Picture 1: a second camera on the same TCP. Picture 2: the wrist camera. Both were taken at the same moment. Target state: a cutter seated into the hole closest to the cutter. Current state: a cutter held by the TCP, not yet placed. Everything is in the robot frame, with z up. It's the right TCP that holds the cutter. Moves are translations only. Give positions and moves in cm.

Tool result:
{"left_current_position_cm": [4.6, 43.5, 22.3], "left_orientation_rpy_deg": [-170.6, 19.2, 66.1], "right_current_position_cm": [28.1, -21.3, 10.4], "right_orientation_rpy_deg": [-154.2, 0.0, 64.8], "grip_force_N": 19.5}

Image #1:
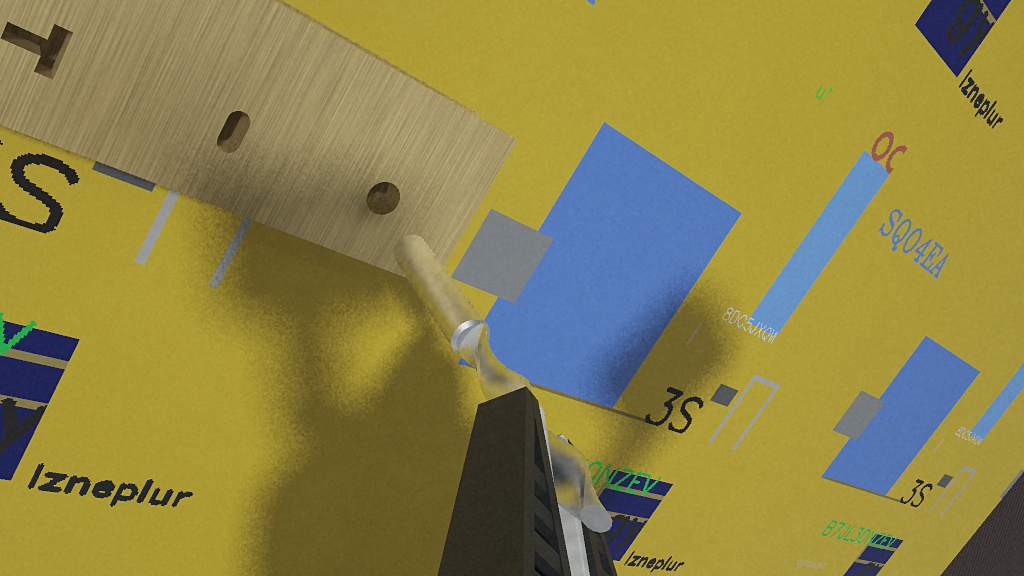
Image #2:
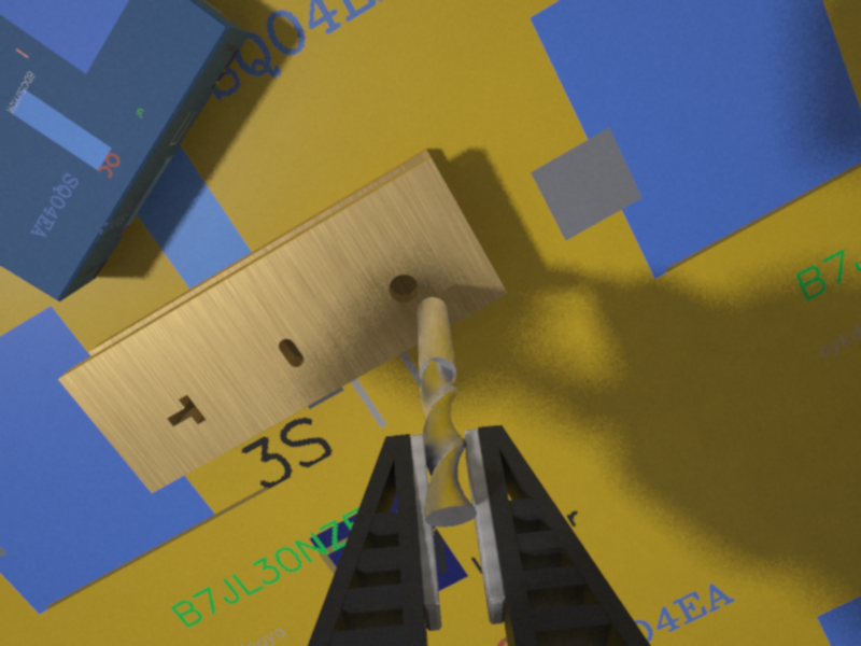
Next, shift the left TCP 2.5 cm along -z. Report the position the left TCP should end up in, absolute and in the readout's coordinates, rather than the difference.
[4.6, 43.5, 19.8]
